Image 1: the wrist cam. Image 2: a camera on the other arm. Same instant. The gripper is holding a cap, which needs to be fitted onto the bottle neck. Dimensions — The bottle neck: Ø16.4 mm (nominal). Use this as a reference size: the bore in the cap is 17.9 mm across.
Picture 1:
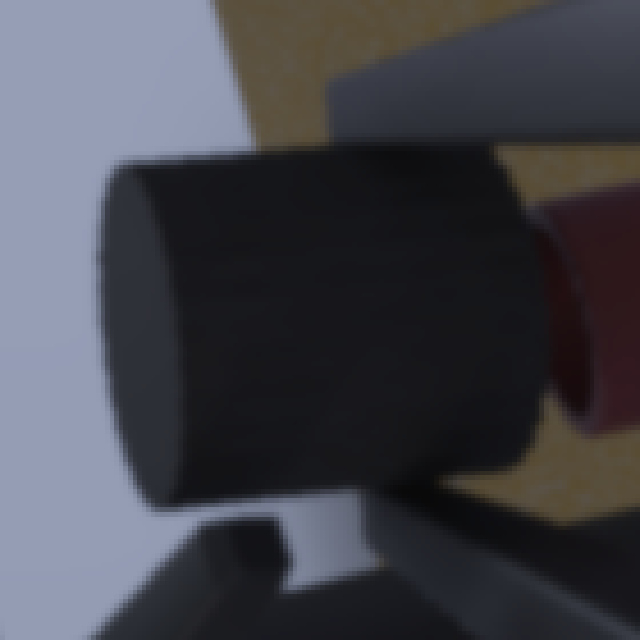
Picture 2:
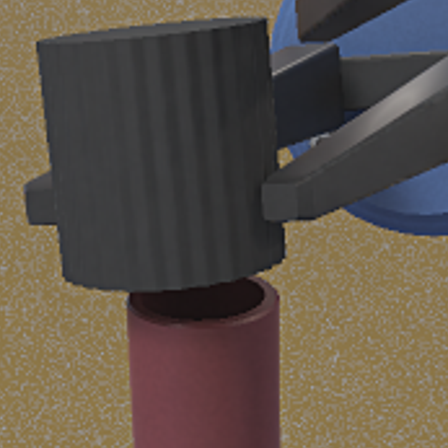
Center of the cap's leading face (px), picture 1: [479, 301]
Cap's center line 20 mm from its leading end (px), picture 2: [155, 72]
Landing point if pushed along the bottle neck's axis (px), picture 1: [539, 289]
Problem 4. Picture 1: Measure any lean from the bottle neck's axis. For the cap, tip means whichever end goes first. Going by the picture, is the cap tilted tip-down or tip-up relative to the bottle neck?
tip-down
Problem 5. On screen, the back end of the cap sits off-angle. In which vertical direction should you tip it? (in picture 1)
Down
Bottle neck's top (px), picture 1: [556, 320]
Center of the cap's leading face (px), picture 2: [174, 264]
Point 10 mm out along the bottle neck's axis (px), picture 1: [414, 350]
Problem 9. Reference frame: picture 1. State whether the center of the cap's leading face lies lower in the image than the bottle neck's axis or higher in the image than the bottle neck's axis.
Higher
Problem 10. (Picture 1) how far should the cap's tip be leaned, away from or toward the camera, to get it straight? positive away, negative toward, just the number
-8°
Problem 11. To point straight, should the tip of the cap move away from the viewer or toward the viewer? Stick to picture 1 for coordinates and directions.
toward
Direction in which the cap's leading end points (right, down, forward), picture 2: [0.10, 0.97, 0.22]
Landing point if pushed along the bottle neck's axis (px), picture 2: [175, 302]
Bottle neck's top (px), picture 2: [202, 295]
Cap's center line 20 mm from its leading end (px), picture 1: [198, 330]
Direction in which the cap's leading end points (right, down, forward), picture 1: [0.98, -0.08, 0.18]
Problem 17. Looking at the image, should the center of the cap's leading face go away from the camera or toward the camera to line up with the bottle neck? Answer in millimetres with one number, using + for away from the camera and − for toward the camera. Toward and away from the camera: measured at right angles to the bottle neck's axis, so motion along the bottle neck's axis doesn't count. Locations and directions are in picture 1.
-2
